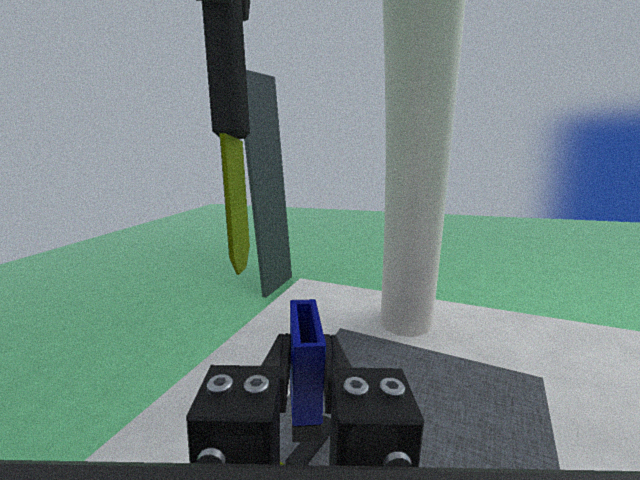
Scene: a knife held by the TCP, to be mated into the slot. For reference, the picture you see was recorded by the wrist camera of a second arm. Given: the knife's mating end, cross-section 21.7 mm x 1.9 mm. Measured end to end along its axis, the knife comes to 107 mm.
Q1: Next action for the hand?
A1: Swing the knife's back end 3° to the right and 8° toward the viewer, pivoting on its tip. Twist it 10° anticlockwise, as seen from its back end. Shift the knife 24 mm to the right and 18 mm toward the viewer. Then push it straight in.
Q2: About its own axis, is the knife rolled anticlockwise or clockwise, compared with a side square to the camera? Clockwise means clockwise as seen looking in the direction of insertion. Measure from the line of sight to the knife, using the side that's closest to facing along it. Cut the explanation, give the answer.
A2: Clockwise
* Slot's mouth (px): (306, 319)
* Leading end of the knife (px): (241, 271)
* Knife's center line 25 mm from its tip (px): (237, 208)
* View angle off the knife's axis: 75°
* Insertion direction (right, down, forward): [-0.03, 0.96, 0.28]
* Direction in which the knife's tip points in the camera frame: [0.04, 0.99, 0.14]
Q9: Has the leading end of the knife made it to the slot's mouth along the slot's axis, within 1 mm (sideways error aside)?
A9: No
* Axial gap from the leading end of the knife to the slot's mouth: 12 mm
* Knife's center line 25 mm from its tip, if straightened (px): (239, 209)
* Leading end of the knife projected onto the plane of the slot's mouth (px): (242, 298)
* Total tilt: 9°
